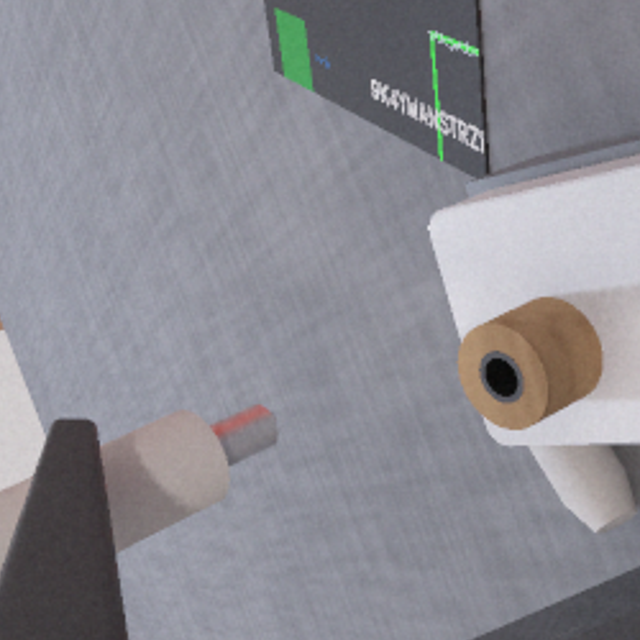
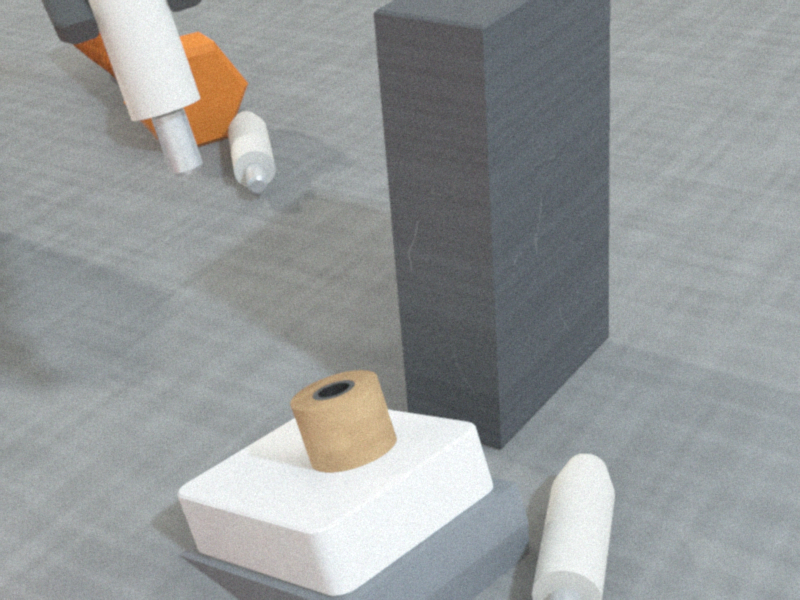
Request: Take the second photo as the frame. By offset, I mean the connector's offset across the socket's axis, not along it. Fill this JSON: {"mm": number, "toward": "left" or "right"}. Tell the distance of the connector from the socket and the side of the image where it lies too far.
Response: {"mm": 11.2, "toward": "left"}
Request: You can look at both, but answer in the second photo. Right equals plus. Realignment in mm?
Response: 11.2 mm
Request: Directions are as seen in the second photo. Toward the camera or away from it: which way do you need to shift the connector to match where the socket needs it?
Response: Away
